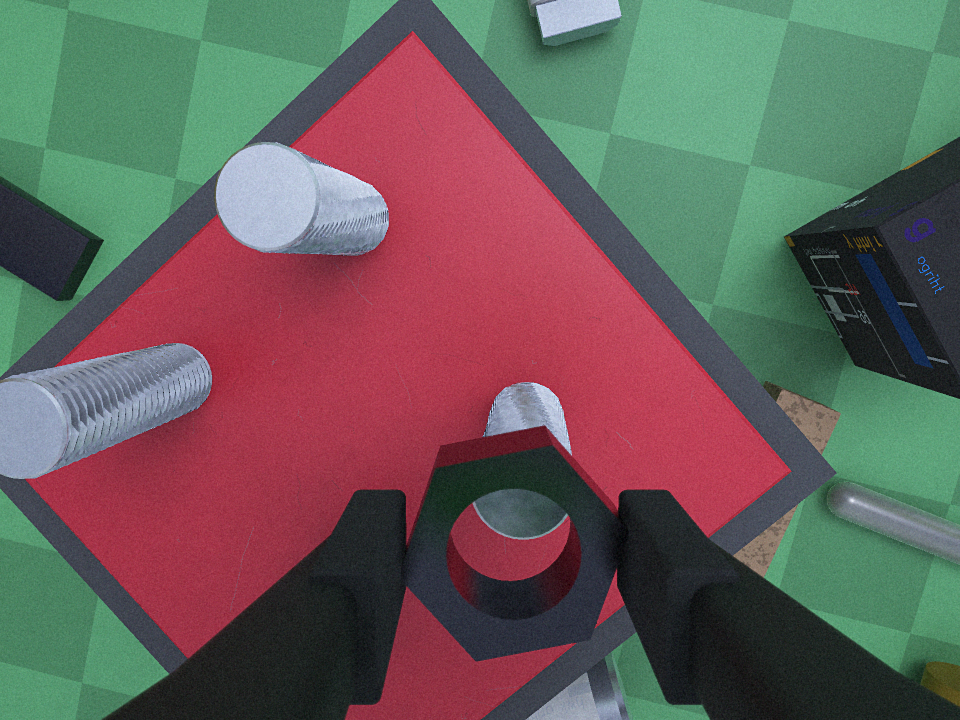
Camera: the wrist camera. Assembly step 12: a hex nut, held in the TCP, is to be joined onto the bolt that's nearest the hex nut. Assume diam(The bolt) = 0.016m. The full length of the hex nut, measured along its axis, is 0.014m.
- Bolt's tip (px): (522, 489)
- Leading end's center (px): (510, 522)
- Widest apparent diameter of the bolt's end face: 100 px
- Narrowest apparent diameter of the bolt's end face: 97 px
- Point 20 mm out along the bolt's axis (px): (520, 531)
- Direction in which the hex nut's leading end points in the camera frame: [0.00, -0.11, 0.99]
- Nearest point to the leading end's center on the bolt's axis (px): (522, 496)
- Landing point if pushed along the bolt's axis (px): (510, 514)
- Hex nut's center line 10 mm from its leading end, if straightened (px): (507, 545)
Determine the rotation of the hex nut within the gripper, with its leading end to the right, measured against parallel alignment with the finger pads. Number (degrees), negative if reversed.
0
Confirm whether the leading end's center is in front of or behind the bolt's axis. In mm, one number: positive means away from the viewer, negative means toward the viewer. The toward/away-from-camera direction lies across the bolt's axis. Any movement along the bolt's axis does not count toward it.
4
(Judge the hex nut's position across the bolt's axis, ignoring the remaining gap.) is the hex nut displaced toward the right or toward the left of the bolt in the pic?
toward the left
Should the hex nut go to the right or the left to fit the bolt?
It should go to the right.
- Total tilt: 4°
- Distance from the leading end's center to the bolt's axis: 4 mm
